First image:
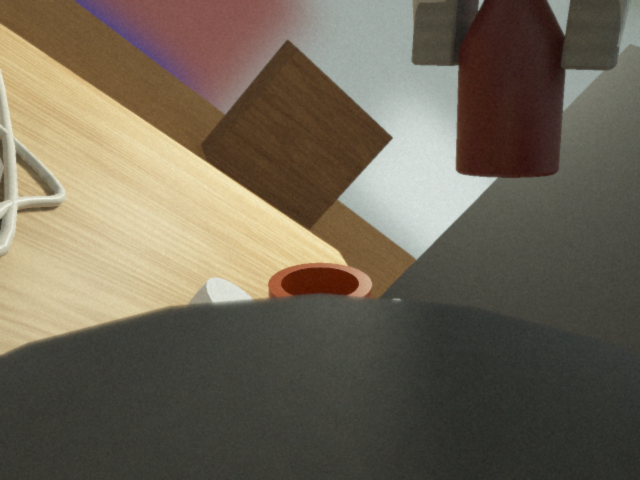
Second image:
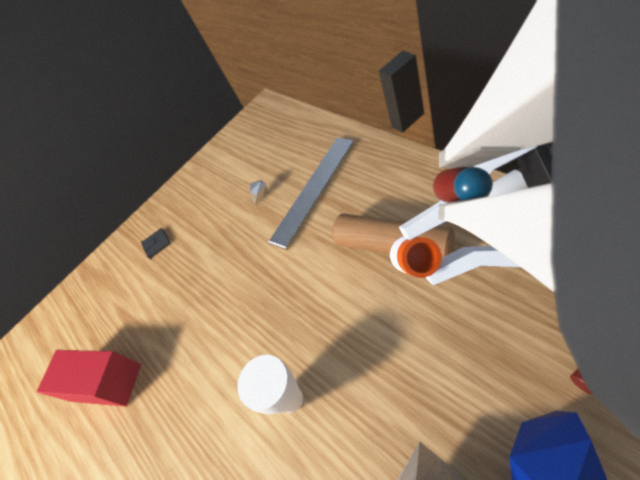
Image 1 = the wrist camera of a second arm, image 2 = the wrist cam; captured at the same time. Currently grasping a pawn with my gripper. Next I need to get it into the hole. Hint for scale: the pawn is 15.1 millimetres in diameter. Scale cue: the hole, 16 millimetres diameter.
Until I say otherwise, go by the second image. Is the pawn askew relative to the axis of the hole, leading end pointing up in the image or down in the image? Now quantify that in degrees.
Up, 5 deg

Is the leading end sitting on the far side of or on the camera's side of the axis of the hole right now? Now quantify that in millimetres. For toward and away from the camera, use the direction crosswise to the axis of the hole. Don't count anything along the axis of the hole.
Far side, 4 mm

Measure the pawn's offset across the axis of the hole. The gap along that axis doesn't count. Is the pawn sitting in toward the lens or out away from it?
out

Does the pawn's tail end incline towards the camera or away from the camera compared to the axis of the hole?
Towards

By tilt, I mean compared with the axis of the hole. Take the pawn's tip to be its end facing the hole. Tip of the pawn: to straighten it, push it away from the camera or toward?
Toward

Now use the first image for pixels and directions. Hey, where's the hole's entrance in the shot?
[320, 282]

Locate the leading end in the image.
[505, 172]

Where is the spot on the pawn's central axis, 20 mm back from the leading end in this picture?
[512, 36]

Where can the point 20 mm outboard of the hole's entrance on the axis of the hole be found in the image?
[320, 187]

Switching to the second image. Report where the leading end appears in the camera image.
[449, 185]

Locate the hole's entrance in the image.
[421, 257]

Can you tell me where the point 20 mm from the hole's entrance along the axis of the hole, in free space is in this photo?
[435, 261]

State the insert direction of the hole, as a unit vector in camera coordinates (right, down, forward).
[-0.06, -0.04, 1.00]

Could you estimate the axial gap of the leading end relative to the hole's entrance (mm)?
28 mm

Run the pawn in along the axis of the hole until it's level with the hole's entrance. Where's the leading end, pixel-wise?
[429, 190]

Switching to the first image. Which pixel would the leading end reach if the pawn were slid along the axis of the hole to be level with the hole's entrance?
[486, 330]
